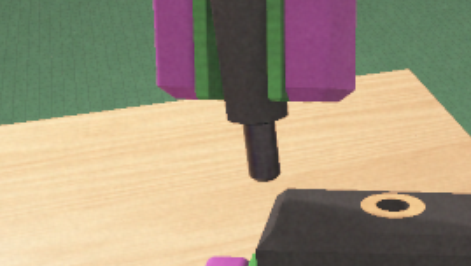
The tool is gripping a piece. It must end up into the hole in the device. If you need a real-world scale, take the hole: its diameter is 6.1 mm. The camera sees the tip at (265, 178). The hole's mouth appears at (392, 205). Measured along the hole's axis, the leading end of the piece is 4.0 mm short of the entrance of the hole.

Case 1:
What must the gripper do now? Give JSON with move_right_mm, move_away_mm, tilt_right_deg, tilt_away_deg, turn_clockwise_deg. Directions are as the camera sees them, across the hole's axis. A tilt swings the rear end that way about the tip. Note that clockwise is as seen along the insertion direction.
{"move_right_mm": 22.3, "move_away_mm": -2.6, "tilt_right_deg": 4, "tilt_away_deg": -1, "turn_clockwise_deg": 0}
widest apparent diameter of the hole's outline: 34 px
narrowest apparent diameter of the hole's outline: 13 px
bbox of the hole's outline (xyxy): [375, 199, 410, 211]
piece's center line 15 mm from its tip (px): (255, 92)
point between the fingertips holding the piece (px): (257, 100)
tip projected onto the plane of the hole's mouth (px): (266, 199)
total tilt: 4°
